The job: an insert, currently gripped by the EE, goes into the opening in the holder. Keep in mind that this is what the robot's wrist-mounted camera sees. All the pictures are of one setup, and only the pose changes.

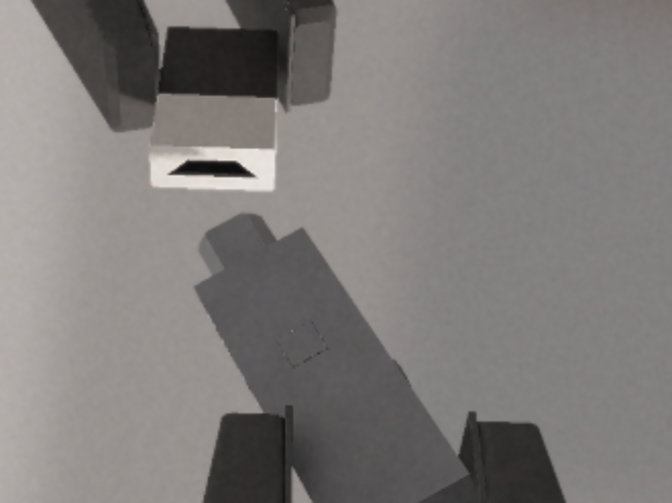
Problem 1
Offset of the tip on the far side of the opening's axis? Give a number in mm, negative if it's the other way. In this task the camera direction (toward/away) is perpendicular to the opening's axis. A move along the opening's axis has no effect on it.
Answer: +2.3
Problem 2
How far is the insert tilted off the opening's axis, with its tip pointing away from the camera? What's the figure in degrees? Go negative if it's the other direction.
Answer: -0.1
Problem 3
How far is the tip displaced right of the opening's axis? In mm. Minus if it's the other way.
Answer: +1.8
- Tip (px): (225, 225)
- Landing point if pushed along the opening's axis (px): (228, 187)
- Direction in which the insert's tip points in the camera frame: [-0.40, -0.69, 0.60]
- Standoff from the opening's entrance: 6.5 mm

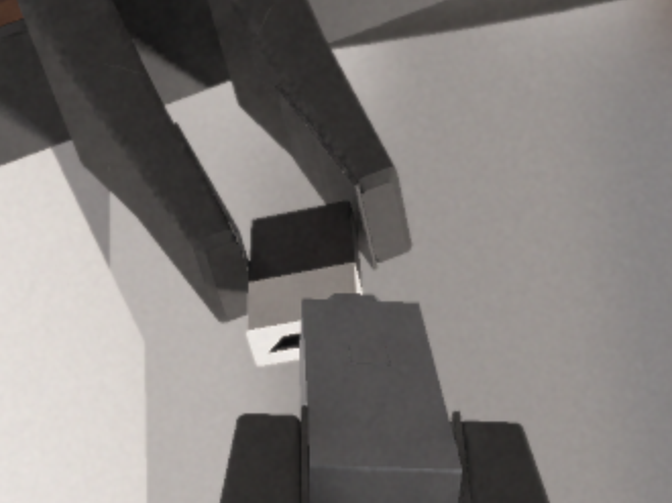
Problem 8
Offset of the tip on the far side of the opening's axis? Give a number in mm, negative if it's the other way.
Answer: -5.8
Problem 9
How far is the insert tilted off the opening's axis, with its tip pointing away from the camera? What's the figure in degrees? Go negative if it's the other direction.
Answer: +12.1
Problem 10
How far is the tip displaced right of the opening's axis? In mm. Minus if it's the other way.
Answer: +5.6
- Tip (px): (353, 298)
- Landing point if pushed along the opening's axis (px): (353, 296)
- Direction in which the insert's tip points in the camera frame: [0.01, -0.46, 0.89]
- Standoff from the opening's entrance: 0.3 mm

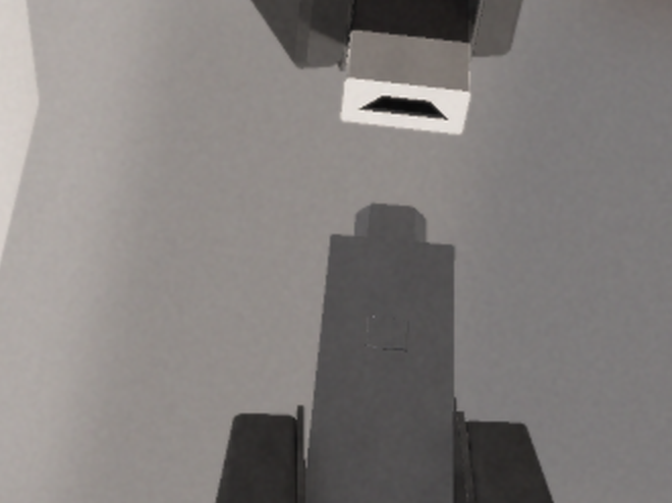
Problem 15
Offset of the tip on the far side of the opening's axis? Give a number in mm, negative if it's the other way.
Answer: +6.2
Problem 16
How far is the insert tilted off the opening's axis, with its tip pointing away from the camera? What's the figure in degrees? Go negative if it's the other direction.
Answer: -2.5
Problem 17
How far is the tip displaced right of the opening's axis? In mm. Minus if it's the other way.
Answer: -0.8
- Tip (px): (392, 208)
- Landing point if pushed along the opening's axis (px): (395, 153)
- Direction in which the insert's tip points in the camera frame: [0.11, -0.75, 0.65]
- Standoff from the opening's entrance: 9.8 mm

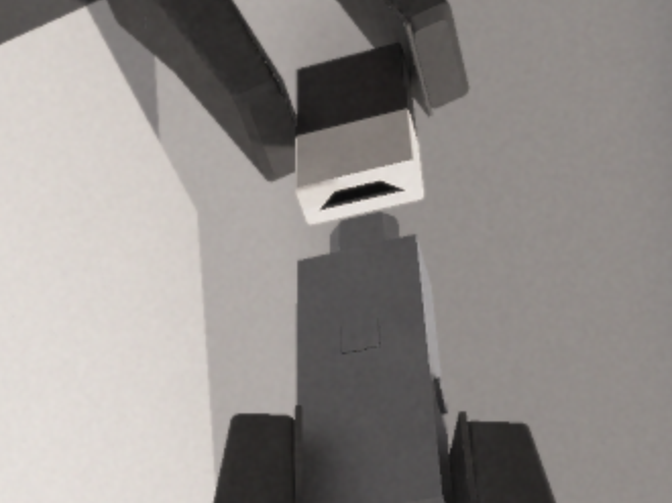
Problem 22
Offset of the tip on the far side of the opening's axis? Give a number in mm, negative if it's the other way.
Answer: +0.1
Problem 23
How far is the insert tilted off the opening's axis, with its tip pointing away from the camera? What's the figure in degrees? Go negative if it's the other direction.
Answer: -0.1
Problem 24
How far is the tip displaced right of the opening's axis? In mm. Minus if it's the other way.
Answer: +0.1
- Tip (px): (361, 219)
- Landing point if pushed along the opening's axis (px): (360, 194)
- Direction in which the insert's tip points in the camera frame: [0.02, -0.72, 0.69]
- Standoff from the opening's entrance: 4.4 mm

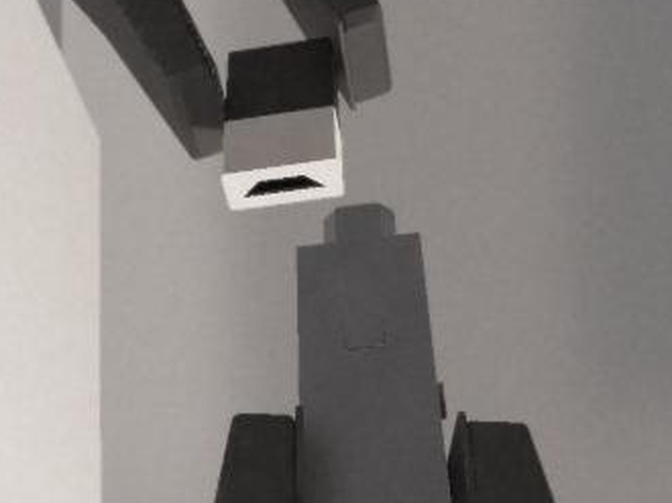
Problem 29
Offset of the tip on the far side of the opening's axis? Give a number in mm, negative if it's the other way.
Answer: -4.4
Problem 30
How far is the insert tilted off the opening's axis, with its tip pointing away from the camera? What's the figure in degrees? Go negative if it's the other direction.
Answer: +0.4
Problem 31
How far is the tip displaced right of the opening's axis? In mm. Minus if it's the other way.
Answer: +8.2
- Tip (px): (357, 208)
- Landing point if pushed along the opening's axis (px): (354, 152)
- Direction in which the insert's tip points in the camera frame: [0.01, -0.75, 0.66]
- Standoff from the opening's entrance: 9.3 mm

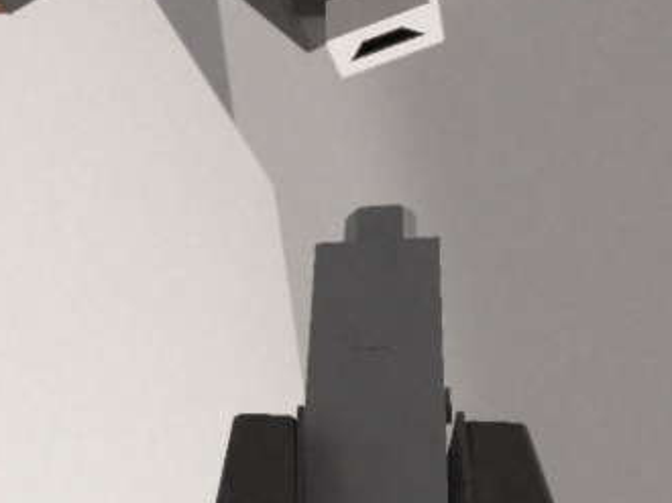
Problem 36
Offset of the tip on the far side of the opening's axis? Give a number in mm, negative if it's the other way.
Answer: +2.3
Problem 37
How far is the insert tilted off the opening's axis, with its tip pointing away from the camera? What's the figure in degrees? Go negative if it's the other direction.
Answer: -2.0
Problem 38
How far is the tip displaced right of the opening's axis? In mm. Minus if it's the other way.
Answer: -2.1
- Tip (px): (380, 209)
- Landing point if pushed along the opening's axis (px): (369, 59)
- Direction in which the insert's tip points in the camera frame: [0.07, -0.75, 0.66]
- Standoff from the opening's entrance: 29.2 mm

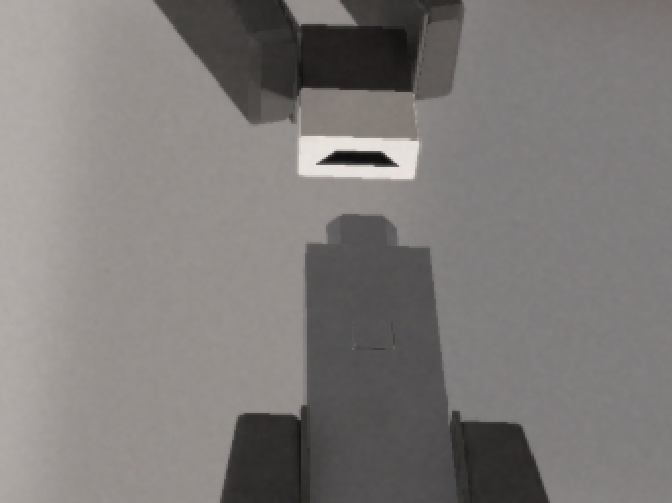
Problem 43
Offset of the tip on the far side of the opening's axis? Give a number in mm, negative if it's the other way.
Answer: 0.0
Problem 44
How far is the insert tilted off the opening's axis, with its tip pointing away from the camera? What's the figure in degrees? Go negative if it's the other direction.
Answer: 0.0
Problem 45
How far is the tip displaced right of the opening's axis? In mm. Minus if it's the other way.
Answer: 0.0
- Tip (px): (361, 218)
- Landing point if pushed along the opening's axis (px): (358, 158)
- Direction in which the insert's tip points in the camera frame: [0.02, -0.72, 0.69]
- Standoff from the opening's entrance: 10.7 mm

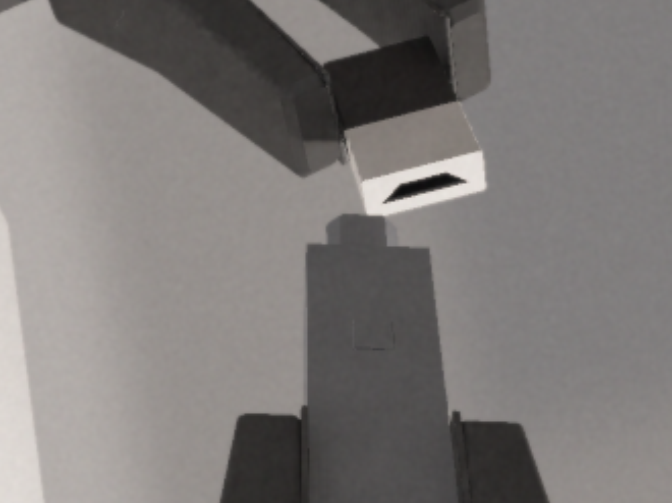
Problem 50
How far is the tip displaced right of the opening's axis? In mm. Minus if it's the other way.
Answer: -7.5
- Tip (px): (361, 218)
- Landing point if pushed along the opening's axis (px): (356, 201)
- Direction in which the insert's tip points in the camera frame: [0.02, -0.72, 0.69]
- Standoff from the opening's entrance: 3.0 mm
